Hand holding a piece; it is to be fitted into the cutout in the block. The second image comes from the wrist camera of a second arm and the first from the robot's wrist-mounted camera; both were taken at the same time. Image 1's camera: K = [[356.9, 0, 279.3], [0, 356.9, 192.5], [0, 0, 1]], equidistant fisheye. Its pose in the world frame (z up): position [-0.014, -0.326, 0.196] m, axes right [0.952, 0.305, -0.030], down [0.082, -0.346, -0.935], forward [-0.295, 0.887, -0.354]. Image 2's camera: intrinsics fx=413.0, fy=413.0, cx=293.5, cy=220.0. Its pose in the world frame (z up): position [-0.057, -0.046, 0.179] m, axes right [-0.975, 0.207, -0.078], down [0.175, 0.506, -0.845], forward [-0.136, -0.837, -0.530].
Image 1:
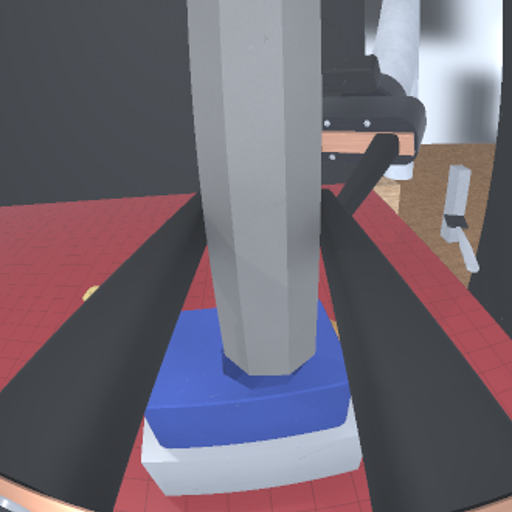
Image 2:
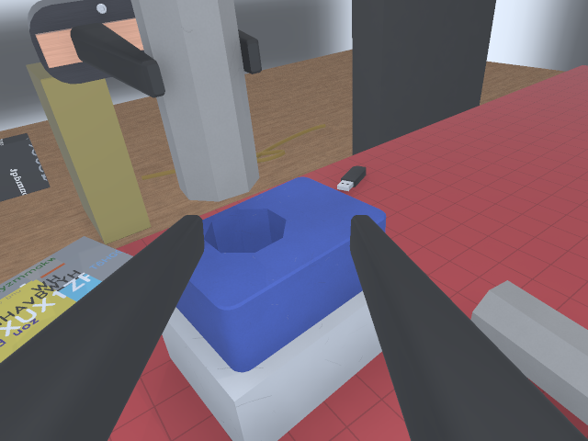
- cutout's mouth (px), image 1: (262, 356)
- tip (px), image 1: (270, 342)
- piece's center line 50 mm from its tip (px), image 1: (264, 234)
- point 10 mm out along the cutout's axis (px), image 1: (261, 341)
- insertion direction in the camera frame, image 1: [0.03, 0.93, 0.35]
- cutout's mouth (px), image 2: (245, 229)
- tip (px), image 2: (220, 182)
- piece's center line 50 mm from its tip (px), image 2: (198, 75)
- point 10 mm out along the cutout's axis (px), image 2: (242, 211)
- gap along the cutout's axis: 22 mm
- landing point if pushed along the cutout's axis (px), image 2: (227, 221)
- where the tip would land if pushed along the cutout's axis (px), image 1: (272, 375)

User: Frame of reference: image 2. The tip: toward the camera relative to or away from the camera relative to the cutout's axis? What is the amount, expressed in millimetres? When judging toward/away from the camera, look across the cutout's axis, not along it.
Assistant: away, 10 mm

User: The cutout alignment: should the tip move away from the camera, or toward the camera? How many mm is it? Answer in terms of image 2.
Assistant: toward, 10 mm

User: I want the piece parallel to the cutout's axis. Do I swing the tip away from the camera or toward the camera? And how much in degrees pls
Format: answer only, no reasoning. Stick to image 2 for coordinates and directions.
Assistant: away, 1°

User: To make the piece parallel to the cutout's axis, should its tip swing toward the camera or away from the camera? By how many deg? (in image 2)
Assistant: away, 1°
